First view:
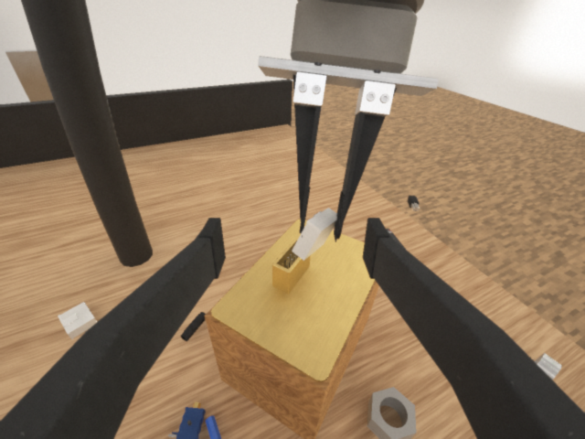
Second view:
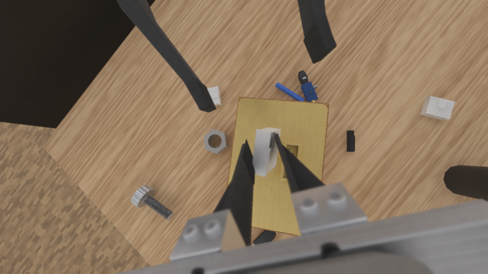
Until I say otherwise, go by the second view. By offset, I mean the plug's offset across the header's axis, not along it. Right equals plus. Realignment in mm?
18 mm
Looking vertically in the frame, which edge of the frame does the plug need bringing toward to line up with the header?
The bottom edge
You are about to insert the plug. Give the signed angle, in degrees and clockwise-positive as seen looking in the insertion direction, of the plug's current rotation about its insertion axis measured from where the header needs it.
+3.6°
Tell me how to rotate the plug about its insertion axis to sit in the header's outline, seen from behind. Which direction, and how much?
Counterclockwise, 3.6 degrees
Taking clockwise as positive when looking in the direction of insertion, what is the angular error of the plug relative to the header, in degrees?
3.6°
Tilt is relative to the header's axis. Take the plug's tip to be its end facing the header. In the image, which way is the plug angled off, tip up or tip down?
Tip up
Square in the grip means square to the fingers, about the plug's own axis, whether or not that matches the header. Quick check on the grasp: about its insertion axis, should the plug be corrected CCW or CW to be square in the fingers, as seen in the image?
CCW
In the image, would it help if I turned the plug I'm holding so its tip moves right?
No
